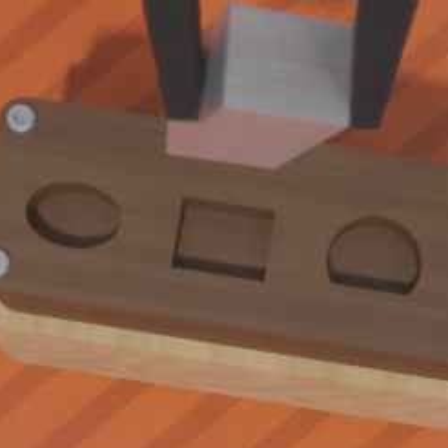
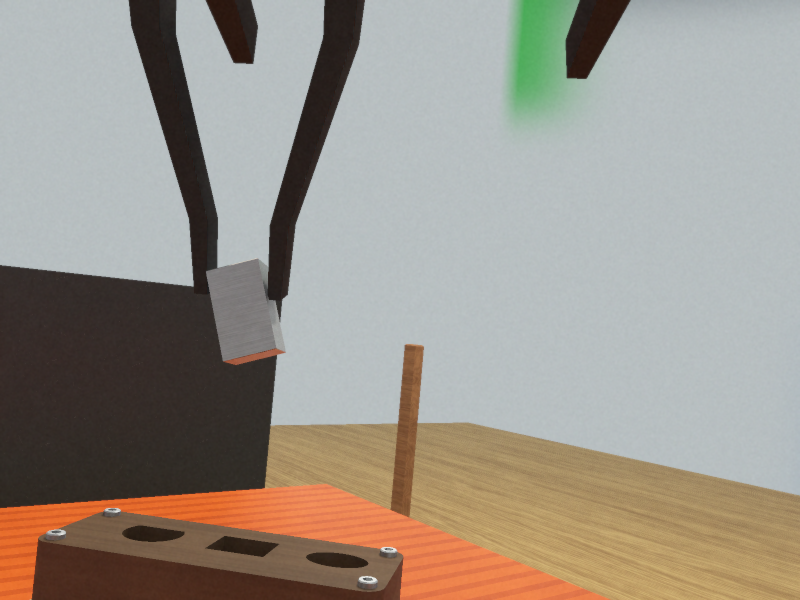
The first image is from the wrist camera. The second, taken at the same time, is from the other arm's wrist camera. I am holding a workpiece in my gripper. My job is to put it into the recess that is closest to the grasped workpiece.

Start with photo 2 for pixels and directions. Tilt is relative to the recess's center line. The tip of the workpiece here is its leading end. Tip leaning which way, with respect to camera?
Toward the camera.
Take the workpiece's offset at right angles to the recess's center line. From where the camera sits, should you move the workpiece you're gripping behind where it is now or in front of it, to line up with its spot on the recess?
Behind
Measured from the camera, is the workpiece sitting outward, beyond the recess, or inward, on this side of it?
Inward
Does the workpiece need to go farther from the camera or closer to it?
Farther from the camera, by 1.3 mm.
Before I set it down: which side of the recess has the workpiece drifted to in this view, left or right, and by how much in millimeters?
Left, 1.9 millimeters
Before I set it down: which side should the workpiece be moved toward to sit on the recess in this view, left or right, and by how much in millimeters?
Right, 1.9 millimeters
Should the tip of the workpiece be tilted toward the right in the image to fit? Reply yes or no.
no
